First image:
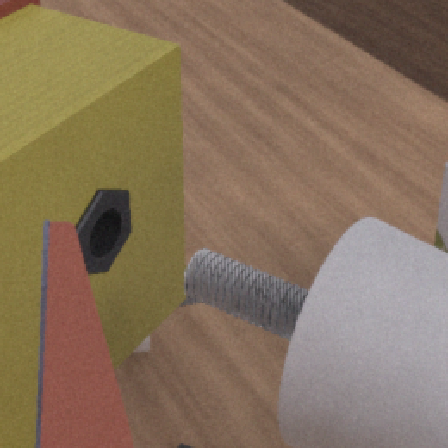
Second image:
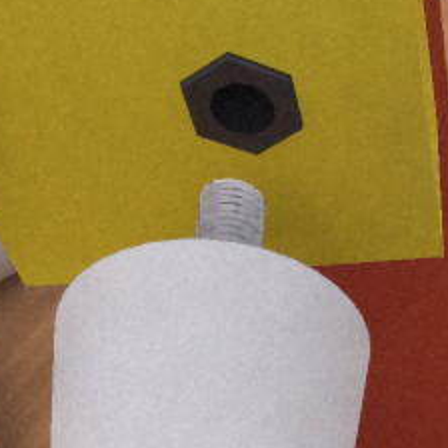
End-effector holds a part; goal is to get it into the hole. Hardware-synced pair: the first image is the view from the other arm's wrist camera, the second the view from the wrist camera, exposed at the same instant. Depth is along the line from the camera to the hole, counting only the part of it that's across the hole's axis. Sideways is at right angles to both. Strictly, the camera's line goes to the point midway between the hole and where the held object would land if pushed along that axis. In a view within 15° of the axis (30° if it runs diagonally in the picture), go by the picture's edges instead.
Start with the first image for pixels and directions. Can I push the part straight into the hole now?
Yes. It's lined up and straight, so guide it straight in.
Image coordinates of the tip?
(196, 271)
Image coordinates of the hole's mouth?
(105, 233)
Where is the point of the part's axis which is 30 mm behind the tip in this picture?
(379, 349)
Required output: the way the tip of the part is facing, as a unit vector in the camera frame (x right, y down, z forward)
[-0.81, -0.25, 0.53]
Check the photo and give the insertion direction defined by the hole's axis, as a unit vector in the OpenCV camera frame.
[-0.81, -0.25, 0.53]
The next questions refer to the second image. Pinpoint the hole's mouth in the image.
(242, 109)
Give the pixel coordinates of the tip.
(233, 201)
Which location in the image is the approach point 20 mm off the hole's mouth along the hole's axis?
(232, 213)
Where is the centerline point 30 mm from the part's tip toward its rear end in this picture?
(213, 392)
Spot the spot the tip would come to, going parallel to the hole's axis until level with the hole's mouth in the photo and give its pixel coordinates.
(242, 109)
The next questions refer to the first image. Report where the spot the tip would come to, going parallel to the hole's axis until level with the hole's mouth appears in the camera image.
(105, 233)
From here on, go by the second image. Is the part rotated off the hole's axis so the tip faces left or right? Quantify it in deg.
0°
